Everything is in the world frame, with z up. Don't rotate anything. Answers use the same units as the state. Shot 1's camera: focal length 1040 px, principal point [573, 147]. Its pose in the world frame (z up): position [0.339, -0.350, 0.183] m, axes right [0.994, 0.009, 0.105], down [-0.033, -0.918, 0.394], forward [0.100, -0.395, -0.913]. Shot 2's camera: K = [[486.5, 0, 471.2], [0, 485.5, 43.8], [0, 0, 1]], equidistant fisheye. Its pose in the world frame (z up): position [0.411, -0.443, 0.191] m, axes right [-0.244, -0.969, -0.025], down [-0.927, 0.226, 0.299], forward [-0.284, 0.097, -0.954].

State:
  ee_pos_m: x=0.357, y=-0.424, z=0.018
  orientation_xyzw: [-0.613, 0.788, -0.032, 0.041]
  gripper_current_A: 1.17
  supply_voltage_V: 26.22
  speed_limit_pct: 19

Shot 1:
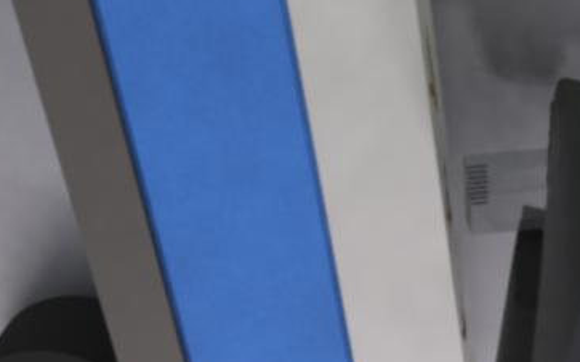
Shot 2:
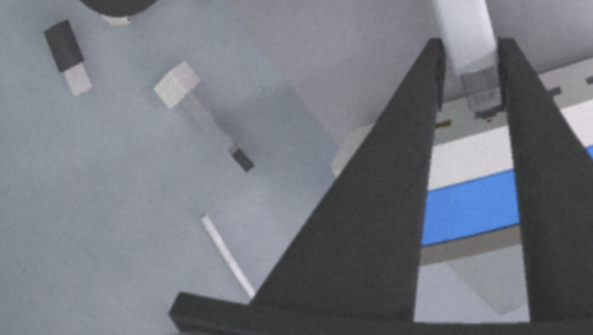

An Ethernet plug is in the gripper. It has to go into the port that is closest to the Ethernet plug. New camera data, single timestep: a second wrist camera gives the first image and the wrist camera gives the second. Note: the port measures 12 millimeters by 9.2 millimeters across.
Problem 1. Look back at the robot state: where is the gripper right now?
x=0.357, y=-0.424, z=0.018
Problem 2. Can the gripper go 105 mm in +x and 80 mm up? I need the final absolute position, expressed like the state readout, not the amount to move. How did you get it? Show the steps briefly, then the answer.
Now at x=0.357, y=-0.424, z=0.018
Move by x=0.105, y=0.000, z=0.080
x: 0.357 + 0.105 = 0.462
y: -0.424 + 0.000 = -0.424
z: 0.018 + 0.080 = 0.098
Answer: x=0.462, y=-0.424, z=0.098
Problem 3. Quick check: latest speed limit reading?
19%
